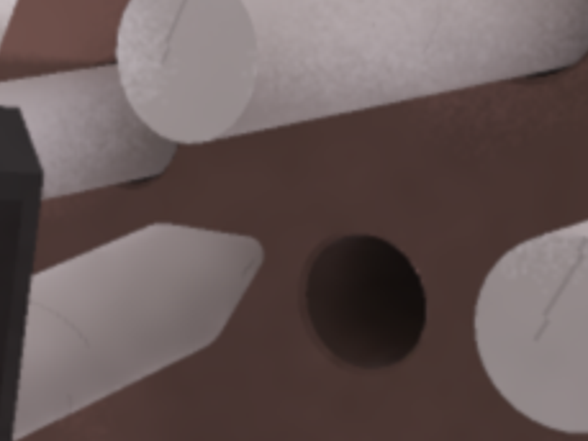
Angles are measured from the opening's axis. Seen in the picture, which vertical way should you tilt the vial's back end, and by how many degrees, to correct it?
Up, 6°

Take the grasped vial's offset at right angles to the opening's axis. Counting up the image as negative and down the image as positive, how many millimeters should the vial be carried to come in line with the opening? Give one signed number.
+8 mm

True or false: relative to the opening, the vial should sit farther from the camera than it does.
False

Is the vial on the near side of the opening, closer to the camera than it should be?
No

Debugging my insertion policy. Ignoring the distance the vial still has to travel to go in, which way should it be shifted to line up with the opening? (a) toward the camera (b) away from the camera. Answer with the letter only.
a

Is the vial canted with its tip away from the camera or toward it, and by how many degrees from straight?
Tip toward the camera, 5°

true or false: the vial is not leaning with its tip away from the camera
true
